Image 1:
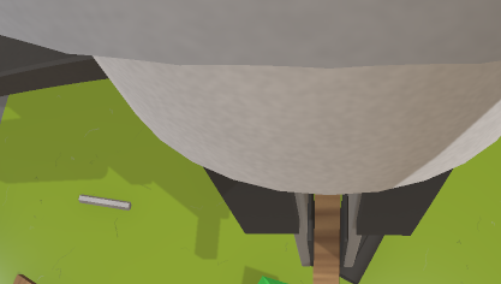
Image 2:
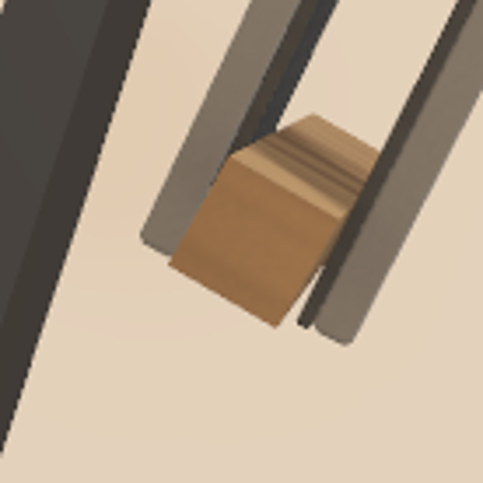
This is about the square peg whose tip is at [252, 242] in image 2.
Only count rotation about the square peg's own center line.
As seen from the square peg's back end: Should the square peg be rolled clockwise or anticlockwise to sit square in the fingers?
clockwise

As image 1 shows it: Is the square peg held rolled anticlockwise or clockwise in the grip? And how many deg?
anticlockwise, 3°
